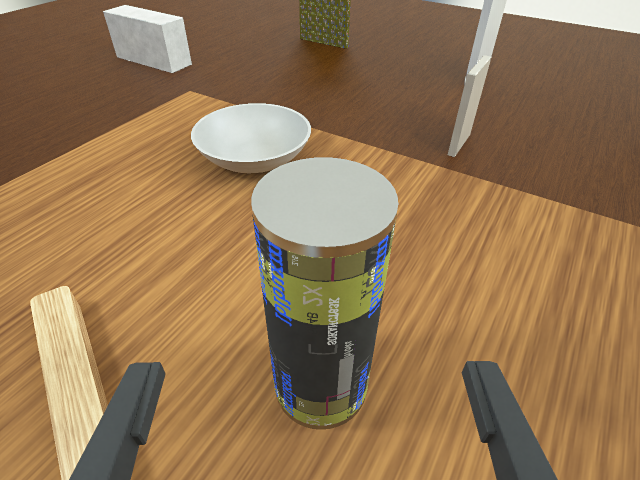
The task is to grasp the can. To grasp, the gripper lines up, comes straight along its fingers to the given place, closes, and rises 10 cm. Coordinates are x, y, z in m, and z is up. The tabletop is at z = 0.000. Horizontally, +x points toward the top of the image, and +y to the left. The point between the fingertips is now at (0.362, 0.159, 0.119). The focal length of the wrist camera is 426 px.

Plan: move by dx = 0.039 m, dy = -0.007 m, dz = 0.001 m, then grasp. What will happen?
It slips out as the fingers close.
